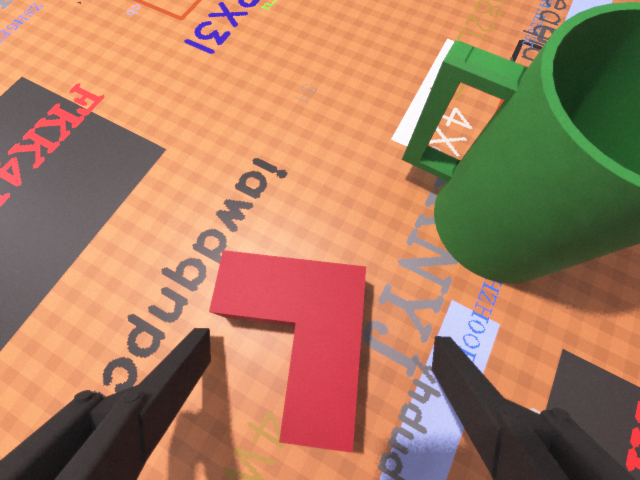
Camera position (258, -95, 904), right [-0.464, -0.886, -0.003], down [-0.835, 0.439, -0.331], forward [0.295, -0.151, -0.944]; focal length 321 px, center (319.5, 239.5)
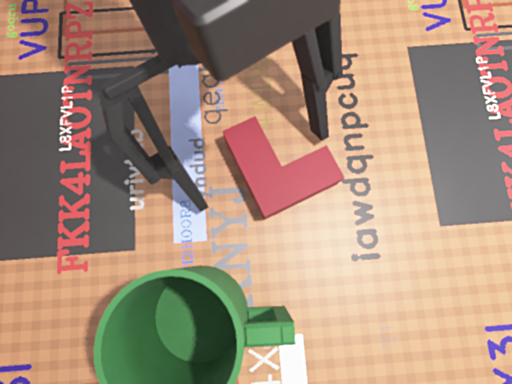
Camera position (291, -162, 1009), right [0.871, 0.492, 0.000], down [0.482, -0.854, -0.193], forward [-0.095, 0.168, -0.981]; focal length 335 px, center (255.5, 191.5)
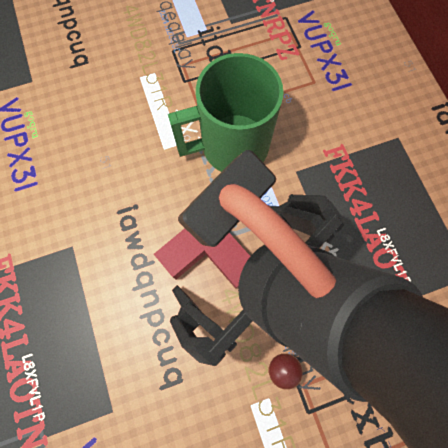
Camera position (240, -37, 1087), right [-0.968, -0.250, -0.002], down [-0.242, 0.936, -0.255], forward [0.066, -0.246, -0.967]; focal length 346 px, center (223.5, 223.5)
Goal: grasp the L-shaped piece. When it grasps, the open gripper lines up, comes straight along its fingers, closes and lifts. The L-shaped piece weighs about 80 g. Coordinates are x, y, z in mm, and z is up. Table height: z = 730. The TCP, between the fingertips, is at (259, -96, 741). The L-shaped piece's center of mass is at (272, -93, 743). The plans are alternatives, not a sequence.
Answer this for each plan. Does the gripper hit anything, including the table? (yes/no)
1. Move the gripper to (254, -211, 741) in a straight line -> yes
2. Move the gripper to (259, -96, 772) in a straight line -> no
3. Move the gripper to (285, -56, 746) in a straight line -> yes
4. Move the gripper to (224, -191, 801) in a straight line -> no
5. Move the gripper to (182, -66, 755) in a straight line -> no
